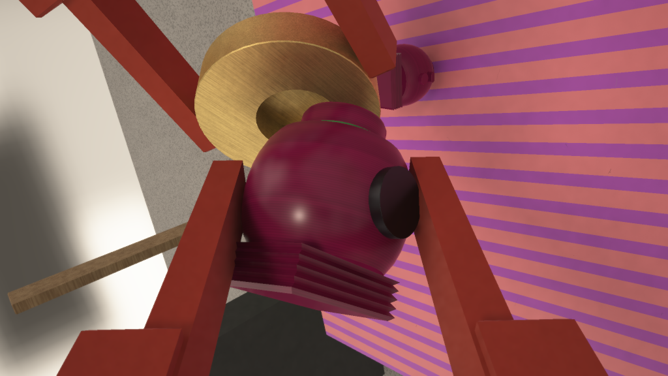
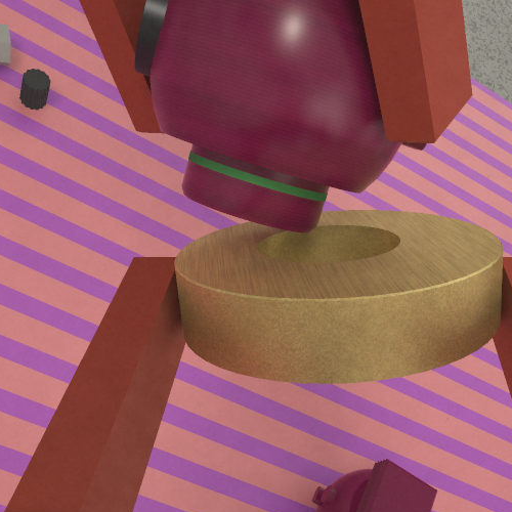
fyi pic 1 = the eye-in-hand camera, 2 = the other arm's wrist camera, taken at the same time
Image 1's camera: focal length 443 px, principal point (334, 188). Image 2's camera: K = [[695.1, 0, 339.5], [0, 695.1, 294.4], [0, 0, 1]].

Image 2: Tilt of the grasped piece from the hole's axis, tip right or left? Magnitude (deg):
left, 20.6 deg

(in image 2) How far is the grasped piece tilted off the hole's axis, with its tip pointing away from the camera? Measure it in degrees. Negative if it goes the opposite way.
-6.1

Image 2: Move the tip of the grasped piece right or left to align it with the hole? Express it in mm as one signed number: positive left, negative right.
-17

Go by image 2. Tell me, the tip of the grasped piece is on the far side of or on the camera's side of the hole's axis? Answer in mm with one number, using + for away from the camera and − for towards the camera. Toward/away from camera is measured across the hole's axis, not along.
+7

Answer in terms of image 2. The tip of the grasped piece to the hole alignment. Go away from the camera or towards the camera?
towards

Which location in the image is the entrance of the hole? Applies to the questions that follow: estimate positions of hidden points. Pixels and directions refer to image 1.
(297, 121)

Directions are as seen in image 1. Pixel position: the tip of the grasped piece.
(344, 123)

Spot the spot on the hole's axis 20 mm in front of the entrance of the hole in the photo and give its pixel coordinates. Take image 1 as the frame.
(296, 161)

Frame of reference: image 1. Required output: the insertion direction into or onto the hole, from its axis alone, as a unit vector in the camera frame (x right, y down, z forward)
[-0.03, -0.81, 0.59]

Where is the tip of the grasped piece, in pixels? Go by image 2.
(248, 212)

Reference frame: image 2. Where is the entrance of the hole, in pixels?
(328, 242)

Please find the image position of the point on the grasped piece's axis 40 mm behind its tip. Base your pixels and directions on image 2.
(299, 35)

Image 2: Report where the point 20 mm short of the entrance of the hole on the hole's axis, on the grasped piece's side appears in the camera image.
(324, 151)

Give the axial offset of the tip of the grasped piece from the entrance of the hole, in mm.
7 mm

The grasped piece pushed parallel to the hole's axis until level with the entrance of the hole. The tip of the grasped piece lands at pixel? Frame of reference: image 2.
(251, 240)

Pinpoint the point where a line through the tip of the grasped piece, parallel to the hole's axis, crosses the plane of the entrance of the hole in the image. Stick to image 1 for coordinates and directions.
(344, 110)

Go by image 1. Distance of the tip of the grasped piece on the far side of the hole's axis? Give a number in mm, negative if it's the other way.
-5

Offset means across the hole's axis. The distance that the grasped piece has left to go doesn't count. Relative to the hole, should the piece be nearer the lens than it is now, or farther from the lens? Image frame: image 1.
Farther

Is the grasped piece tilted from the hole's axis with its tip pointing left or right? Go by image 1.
right

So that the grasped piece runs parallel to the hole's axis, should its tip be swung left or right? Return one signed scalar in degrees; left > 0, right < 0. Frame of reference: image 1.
+12.8
